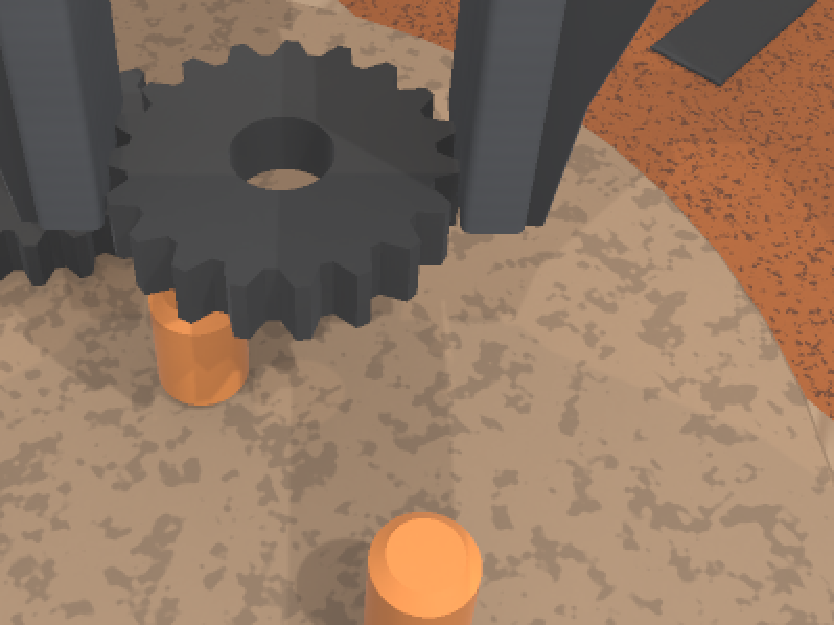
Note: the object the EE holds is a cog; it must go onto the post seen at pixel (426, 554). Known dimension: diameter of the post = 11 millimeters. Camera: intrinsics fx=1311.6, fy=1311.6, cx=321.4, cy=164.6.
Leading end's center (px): (283, 205)
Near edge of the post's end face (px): (426, 593)
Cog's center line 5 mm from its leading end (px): (282, 172)
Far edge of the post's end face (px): (426, 518)
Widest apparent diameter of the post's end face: 82 px
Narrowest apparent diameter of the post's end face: 73 px
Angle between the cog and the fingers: 2.1 degrees
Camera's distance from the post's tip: 13.1 cm
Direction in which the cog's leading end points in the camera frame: [0.00, 0.72, 0.69]
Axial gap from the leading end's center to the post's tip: 9 mm
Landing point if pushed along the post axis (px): (284, 259)

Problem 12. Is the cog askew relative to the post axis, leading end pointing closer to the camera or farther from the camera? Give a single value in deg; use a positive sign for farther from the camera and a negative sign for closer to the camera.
-1.8

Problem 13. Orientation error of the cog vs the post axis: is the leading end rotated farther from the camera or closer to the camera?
Closer

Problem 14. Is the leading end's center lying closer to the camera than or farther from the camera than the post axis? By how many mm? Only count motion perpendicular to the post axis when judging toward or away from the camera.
Farther, 36 mm

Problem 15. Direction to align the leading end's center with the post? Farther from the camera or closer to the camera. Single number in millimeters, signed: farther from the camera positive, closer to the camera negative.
-36
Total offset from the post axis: 39 mm
